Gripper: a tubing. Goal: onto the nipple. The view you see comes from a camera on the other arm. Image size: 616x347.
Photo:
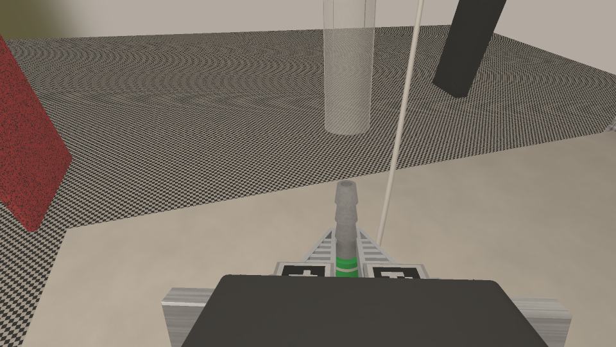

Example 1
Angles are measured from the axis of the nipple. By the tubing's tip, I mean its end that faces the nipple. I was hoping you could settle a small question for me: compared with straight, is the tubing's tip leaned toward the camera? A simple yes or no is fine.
No
